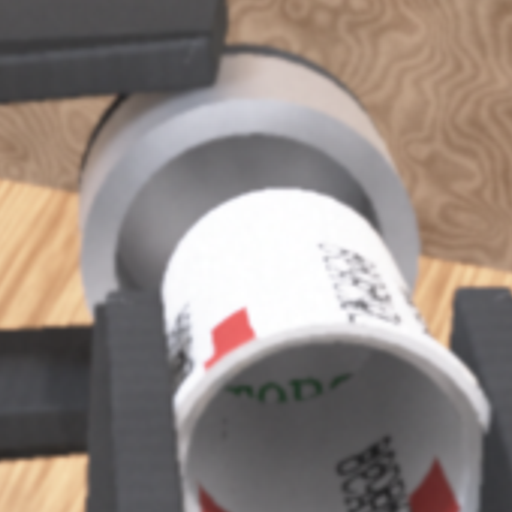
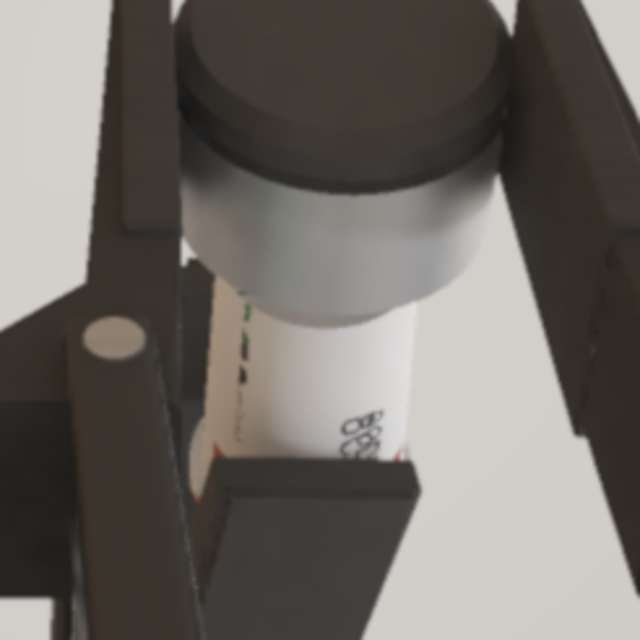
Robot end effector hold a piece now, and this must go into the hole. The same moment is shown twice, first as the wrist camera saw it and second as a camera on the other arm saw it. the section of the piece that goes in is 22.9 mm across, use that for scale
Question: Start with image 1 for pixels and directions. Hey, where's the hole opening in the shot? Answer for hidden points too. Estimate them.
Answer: [248, 261]

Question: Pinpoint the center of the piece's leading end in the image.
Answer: [279, 301]

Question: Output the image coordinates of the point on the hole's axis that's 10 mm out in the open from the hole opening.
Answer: [257, 296]

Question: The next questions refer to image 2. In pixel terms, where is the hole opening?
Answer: [328, 195]

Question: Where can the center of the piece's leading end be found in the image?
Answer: [318, 252]

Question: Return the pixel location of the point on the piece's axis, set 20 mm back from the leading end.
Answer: [308, 367]

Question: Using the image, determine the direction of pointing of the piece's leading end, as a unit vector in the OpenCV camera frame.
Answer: [-0.03, -0.78, -0.63]

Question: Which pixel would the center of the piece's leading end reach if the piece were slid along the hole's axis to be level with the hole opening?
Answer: [324, 182]

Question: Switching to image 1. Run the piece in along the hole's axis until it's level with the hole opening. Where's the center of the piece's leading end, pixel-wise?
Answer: [268, 261]

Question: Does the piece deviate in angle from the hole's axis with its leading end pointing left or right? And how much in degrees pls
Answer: 0 degrees

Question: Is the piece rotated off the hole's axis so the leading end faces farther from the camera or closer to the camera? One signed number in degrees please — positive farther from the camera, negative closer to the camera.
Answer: 0

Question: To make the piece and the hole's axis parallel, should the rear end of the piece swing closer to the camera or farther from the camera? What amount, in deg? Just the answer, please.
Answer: 0 degrees

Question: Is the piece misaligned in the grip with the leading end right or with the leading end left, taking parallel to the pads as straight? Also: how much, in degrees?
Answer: 0 degrees

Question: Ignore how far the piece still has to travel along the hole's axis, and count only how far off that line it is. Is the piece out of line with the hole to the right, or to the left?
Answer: right

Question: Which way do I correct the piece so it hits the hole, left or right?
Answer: left
